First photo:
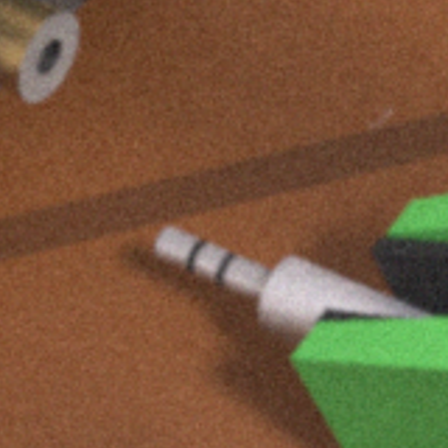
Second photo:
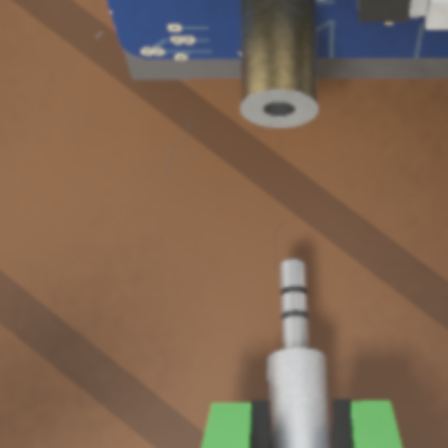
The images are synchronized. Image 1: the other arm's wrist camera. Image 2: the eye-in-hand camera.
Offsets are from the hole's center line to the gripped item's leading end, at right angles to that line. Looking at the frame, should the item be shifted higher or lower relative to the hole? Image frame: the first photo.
Higher

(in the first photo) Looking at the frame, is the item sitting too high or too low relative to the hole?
Too low

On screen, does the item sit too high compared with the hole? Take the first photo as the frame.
No

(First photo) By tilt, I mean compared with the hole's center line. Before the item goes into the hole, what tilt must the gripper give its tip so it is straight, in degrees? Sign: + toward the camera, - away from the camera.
+3°

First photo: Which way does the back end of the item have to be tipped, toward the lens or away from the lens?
Away from the lens

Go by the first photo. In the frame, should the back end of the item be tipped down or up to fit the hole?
down

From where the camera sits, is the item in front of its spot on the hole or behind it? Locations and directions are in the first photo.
behind

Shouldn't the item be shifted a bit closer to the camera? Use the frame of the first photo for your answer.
Yes
